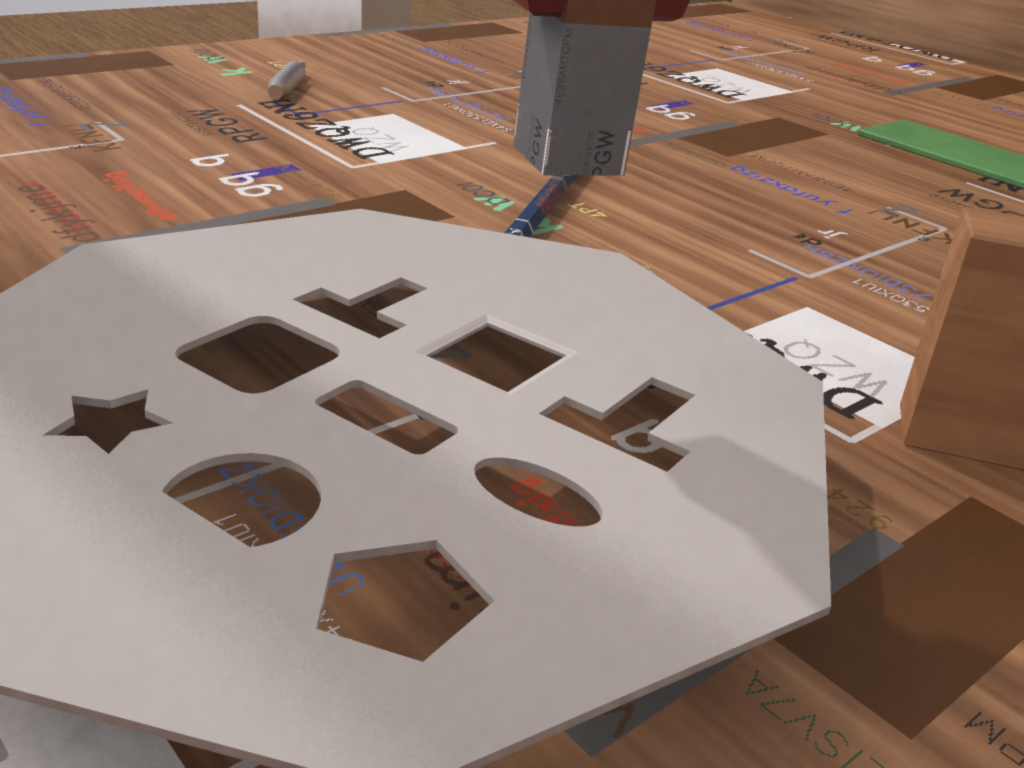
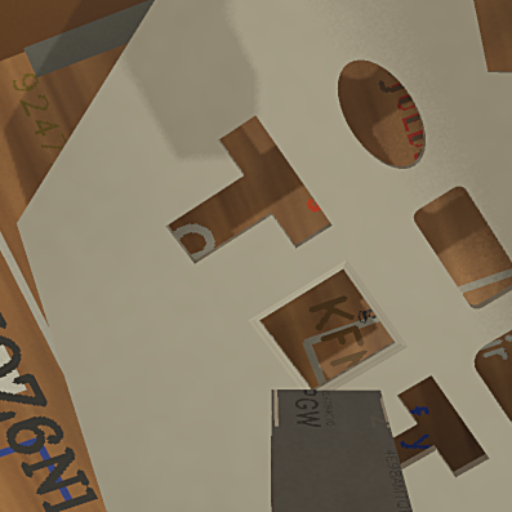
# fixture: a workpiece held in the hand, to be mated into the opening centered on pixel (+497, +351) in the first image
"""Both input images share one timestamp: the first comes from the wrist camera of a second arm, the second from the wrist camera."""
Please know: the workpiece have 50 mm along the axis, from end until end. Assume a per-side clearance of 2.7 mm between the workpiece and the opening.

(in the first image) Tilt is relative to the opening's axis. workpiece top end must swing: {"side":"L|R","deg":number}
{"side":"L","deg":2}
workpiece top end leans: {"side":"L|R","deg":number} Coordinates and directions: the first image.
{"side":"R","deg":2}
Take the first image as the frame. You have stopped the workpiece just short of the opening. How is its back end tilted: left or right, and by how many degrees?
Right, 2°
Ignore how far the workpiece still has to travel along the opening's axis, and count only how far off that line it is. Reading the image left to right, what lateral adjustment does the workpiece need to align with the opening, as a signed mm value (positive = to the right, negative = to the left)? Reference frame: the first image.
-9.9 mm
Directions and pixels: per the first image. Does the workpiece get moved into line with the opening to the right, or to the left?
left
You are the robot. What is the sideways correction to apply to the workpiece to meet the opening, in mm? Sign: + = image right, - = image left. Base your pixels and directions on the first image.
-9.9 mm
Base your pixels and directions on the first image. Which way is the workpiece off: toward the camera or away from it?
Toward the camera, 7.0 mm.
